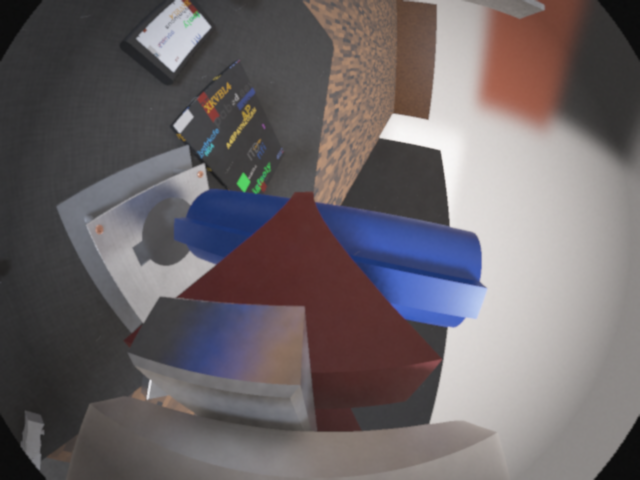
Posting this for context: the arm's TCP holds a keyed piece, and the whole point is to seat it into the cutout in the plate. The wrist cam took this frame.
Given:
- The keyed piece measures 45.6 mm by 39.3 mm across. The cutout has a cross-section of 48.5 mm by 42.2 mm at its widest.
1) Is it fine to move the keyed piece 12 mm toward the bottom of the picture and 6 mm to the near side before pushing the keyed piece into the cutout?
No. Swing the keyed piece's tail end 2.7° toward the bottom of the picture, pivoting on its tip. Turn it 24.6° counterclockwise, as seen from its tail end. Then make that move, and slide it straight in.
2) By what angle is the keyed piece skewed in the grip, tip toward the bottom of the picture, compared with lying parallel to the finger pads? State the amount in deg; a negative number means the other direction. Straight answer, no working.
-1.0
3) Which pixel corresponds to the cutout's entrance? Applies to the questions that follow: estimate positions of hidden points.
[171, 232]
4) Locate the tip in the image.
[211, 224]
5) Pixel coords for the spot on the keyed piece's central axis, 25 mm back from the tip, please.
[246, 233]
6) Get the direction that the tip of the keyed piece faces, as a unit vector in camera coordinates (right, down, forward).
[-0.94, -0.19, 0.29]
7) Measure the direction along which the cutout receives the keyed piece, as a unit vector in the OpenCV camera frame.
[-0.92, -0.24, 0.31]
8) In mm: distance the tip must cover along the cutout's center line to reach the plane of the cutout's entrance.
26 mm
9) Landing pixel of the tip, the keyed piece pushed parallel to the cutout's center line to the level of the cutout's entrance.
[184, 216]
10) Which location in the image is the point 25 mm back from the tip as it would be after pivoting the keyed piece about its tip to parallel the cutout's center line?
[245, 235]
